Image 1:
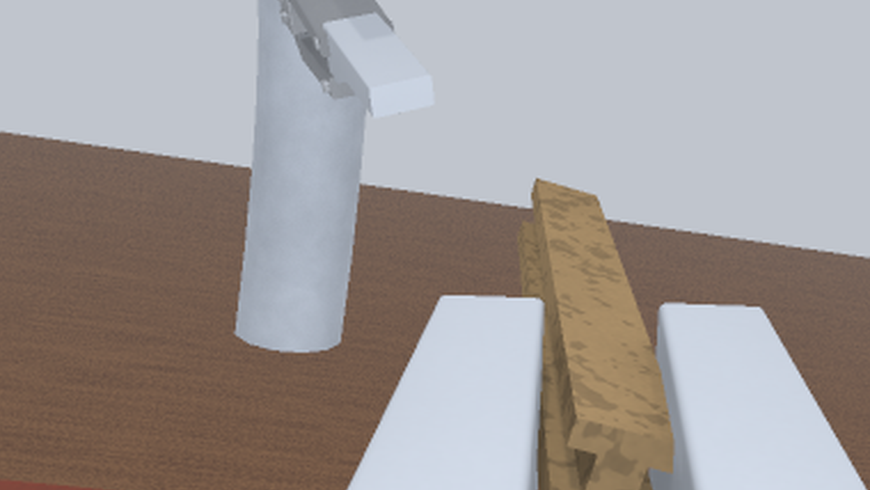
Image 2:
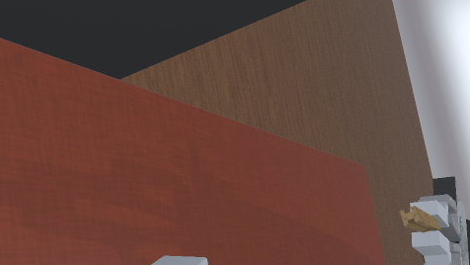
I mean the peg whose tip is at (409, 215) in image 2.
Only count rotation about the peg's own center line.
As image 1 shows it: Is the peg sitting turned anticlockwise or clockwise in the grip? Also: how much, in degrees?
clockwise, 15 degrees

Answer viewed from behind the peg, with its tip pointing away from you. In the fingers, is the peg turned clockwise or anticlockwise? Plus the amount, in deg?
clockwise, 15 degrees

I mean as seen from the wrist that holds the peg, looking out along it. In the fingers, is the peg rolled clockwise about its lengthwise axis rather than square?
yes
